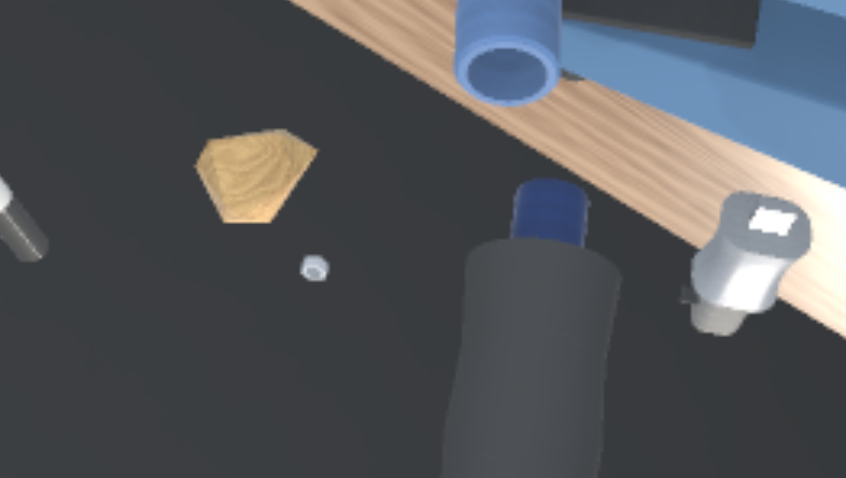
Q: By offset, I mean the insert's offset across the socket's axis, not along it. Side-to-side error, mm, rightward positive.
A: 4.4 mm
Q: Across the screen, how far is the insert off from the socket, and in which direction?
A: 4.4 mm to the right
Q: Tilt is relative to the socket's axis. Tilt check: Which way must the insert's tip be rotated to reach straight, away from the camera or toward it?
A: The tip must be rotated 6° away from the camera.
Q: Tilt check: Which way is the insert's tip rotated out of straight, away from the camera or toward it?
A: The tip is rotated 6° toward the camera.
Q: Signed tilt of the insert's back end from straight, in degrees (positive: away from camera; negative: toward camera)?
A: +6°
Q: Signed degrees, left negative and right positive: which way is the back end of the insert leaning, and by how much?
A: -6°
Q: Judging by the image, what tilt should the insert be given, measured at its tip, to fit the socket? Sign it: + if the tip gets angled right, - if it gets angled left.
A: -6°
